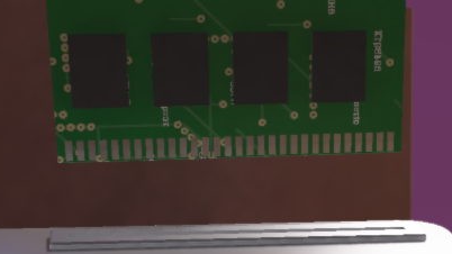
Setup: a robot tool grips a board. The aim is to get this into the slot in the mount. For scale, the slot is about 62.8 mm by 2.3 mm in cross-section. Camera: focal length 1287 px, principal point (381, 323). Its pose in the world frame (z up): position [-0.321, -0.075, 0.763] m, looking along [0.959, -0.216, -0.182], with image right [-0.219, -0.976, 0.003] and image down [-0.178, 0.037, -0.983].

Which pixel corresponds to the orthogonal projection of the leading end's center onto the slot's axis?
(242, 156)
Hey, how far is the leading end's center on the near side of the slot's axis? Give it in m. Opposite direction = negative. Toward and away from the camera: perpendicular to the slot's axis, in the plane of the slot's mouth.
0.001
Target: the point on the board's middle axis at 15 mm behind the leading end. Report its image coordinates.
(231, 74)
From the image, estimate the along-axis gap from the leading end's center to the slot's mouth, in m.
0.014
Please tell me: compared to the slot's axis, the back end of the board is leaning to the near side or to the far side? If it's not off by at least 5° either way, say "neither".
neither
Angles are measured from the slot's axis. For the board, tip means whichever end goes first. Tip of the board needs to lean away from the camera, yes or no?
No
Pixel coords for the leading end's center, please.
(233, 156)
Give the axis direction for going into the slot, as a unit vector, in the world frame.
[0.17, 0.00, -0.99]
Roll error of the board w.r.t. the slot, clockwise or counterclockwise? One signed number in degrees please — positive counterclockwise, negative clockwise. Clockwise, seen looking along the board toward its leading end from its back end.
-1
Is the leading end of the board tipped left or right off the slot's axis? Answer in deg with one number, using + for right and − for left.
1
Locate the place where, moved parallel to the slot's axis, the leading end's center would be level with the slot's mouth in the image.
(233, 232)
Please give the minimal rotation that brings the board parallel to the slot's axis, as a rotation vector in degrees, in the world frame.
[2, 3, 0]
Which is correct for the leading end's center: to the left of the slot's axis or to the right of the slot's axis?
Left
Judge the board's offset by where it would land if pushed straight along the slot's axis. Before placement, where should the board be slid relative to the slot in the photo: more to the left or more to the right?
It should be slid more to the right.
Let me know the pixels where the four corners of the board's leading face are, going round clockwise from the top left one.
(64, 160), (393, 150), (395, 152), (64, 163)
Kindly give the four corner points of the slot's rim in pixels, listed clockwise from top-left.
(71, 233), (401, 226), (404, 229), (71, 237)
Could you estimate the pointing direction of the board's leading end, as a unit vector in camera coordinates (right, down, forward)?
[-0.02, 0.92, 0.39]
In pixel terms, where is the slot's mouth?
(241, 231)
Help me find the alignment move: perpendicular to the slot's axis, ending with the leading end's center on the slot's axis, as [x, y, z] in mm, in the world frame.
[0.5, -1.6, 0.1]
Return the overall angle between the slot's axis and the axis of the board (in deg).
4
